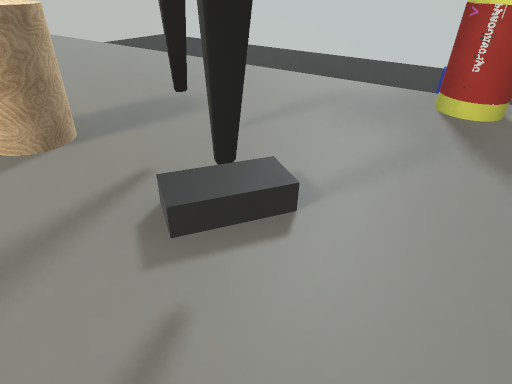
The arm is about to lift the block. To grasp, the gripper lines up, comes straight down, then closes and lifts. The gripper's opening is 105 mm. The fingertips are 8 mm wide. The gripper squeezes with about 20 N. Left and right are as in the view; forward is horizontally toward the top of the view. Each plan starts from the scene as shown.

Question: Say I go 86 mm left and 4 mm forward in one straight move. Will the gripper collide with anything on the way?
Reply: Yes.

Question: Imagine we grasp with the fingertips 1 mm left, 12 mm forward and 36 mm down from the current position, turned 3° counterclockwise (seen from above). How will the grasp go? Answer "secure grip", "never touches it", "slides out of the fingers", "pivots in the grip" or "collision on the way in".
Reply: collision on the way in

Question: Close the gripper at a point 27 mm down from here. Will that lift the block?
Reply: Yes

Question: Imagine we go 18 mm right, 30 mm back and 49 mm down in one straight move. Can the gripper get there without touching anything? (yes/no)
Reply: no

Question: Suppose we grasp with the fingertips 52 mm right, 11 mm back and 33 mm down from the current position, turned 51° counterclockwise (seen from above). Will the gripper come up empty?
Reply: Yes

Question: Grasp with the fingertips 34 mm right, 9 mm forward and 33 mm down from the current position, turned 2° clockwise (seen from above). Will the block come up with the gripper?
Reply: No

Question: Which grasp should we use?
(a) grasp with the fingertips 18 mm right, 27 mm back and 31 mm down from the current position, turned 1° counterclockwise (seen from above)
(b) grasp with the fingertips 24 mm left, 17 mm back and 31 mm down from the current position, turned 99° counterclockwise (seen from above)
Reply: (a)

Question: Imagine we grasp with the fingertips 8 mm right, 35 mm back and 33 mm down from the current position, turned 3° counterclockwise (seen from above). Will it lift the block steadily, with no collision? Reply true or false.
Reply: true

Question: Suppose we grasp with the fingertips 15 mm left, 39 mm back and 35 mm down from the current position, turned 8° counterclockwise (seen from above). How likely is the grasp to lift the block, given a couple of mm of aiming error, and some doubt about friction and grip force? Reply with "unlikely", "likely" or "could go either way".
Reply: could go either way

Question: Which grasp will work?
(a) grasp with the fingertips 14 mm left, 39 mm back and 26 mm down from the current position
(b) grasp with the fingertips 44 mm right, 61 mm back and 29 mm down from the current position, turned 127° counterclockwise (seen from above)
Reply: (a)
